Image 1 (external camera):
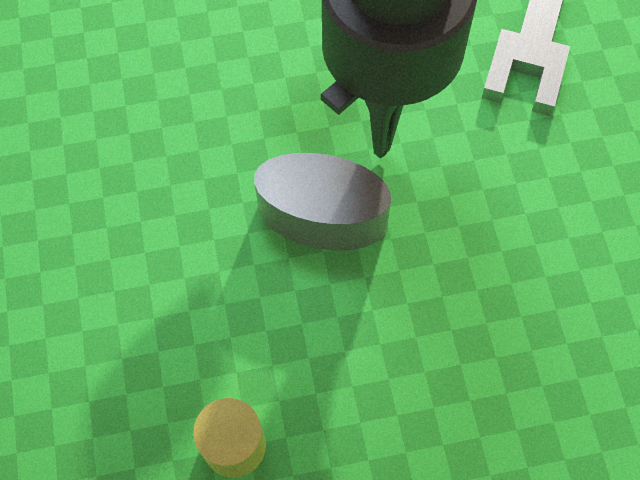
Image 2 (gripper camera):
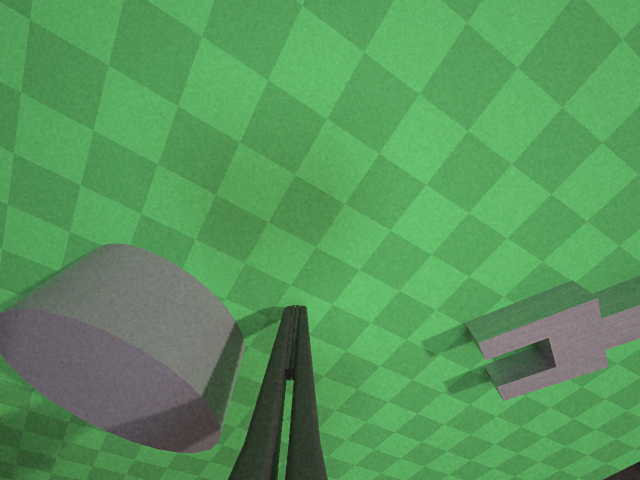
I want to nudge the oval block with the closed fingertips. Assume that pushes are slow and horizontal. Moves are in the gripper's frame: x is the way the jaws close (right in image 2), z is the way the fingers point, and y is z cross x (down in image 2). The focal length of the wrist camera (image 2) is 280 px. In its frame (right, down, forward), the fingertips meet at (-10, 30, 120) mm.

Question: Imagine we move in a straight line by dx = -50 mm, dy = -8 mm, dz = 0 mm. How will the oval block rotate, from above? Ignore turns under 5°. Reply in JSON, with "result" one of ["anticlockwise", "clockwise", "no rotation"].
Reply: {"result": "anticlockwise"}

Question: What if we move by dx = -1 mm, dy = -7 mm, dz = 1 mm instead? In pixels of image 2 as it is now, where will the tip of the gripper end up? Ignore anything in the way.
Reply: (292, 296)
